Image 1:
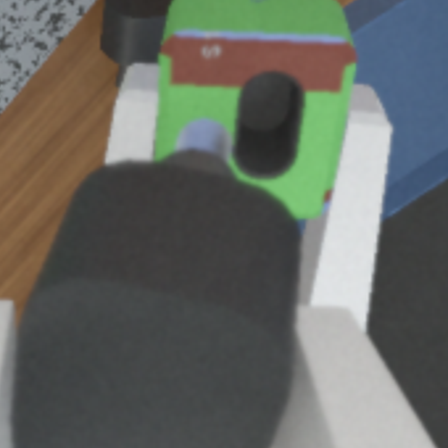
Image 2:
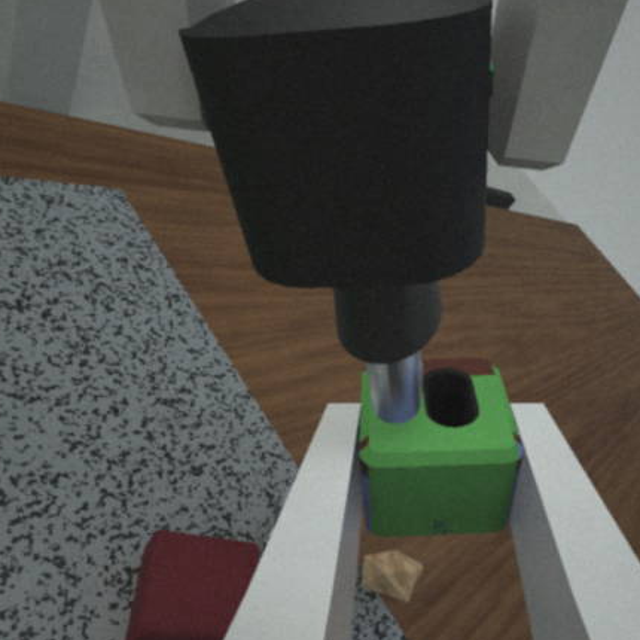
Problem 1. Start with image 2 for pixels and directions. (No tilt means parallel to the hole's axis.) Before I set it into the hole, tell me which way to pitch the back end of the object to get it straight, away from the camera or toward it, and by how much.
Away from the camera by 5°
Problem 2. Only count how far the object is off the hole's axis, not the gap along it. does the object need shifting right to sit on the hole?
yes
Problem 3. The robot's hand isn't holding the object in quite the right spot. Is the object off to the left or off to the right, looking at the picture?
It's off to the left.
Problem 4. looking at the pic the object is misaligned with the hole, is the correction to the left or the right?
to the right
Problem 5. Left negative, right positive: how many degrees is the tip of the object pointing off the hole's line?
4°
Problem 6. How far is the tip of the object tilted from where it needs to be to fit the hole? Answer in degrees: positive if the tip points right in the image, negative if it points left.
+4°
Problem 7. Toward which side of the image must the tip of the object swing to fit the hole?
Left
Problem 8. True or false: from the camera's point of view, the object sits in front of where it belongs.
True
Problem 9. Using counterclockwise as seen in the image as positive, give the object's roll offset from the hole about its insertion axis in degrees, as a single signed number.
-7
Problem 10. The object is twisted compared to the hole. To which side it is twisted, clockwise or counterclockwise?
Clockwise
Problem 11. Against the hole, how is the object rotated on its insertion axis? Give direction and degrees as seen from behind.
Clockwise 7°
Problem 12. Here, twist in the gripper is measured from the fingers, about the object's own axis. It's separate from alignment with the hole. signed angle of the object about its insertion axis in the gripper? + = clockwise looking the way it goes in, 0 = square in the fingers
+6°
